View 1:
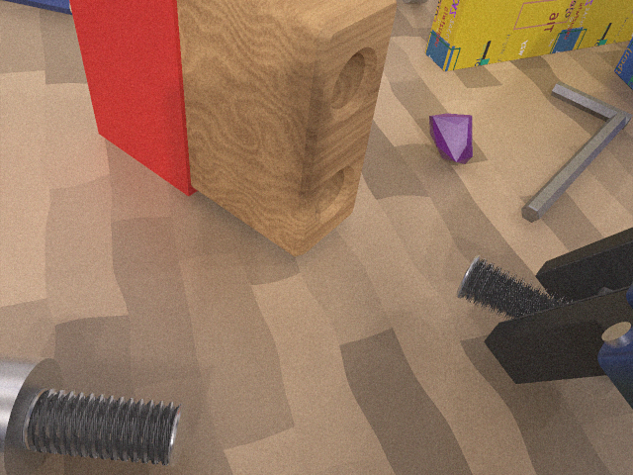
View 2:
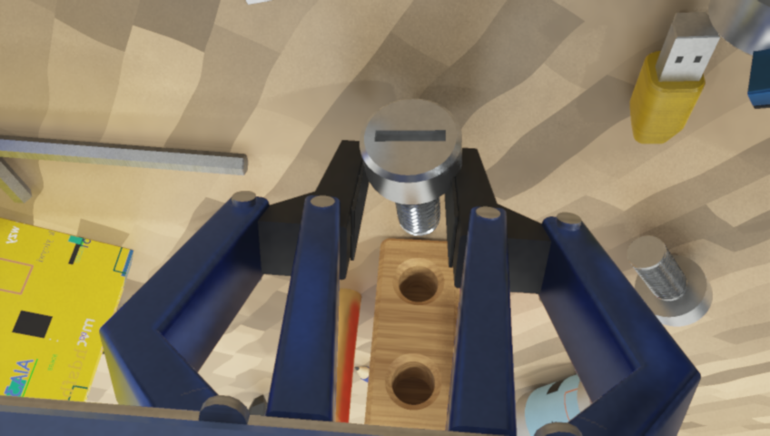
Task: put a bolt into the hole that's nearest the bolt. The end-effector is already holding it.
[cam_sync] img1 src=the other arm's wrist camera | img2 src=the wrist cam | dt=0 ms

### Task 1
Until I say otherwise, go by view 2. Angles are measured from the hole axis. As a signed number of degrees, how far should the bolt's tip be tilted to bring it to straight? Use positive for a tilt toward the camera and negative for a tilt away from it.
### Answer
+3°

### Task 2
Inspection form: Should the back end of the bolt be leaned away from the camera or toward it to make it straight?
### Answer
The back end should be leaned 3° away from the camera.

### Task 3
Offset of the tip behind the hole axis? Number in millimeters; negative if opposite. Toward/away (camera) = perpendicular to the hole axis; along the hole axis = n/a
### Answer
0.6

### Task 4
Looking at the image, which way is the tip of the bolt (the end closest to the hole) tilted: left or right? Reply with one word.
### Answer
right
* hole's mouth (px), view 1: (335, 195)
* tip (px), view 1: (466, 275)
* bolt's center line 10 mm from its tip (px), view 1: (505, 295)
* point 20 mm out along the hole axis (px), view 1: (396, 233)
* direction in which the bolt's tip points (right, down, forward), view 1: [-0.82, -0.43, 0.37]
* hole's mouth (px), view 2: (418, 281)
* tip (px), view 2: (419, 217)
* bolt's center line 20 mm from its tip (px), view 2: (415, 179)
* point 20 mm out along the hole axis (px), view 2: (419, 253)
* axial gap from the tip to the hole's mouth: 40.2 mm
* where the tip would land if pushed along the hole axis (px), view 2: (416, 279)
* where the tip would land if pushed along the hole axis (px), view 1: (336, 195)
